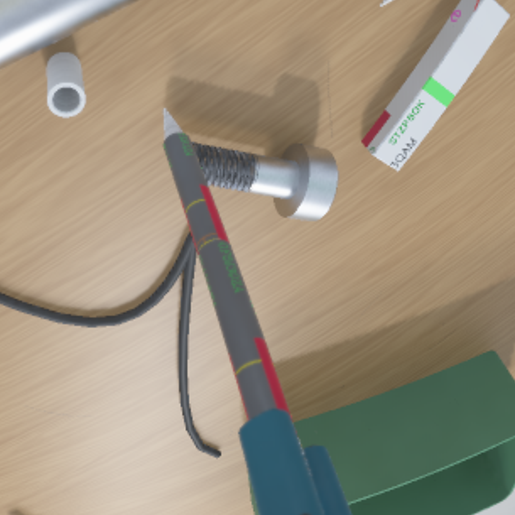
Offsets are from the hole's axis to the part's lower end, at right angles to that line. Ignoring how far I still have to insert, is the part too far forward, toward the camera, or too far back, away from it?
It's too far back.
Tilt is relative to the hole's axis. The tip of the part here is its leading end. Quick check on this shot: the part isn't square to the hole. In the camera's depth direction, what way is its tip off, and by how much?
Toward the camera, 7°
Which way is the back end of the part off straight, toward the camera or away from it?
Away from the camera, by 7°.
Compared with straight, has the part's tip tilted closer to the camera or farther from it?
Closer to the camera.
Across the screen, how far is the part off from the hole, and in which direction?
31.4 mm to the right
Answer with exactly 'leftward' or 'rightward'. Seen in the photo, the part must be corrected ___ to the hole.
leftward
